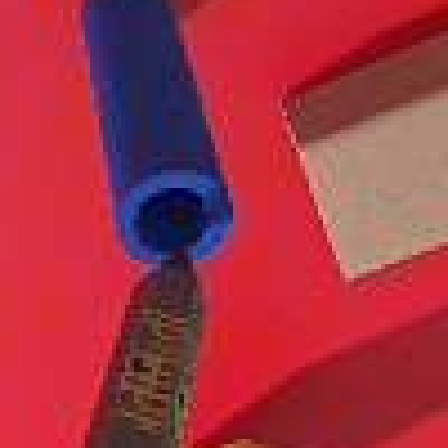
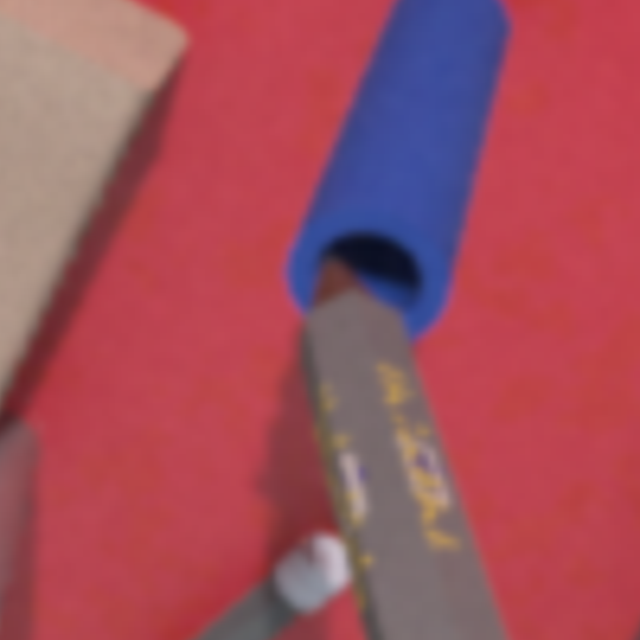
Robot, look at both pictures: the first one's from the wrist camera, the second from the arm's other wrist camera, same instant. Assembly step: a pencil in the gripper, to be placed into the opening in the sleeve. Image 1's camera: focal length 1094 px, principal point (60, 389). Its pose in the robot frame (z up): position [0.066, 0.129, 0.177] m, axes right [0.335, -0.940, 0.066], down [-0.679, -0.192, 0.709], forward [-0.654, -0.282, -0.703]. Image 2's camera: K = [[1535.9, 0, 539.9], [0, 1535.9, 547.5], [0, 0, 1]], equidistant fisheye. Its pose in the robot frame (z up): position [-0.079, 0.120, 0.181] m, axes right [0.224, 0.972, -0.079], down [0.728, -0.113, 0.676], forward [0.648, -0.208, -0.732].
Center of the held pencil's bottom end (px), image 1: (182, 249)
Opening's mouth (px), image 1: (174, 221)
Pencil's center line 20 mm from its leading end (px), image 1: (162, 325)
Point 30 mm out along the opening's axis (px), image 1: (210, 380)
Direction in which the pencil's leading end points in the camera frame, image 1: [0.21, -0.56, 0.80]
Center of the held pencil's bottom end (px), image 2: (328, 258)
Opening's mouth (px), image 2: (367, 280)
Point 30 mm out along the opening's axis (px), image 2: (305, 486)
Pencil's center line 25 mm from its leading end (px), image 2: (371, 417)
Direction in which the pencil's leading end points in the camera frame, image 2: [-0.25, -0.66, 0.71]
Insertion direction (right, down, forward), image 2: [0.08, -0.68, 0.73]
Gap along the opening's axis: 0.7 mm
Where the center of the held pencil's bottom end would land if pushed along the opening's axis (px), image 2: (329, 254)
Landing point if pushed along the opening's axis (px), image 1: (181, 246)
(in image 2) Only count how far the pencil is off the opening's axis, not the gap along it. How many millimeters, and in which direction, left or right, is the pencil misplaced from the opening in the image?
4.2 mm, left
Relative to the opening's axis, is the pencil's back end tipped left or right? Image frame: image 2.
Right
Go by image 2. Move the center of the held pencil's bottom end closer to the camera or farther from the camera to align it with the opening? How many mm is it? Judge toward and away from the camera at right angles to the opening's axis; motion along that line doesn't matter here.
1.5 mm farther
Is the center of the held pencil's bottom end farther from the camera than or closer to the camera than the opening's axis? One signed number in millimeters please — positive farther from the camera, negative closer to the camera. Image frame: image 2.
-1.5
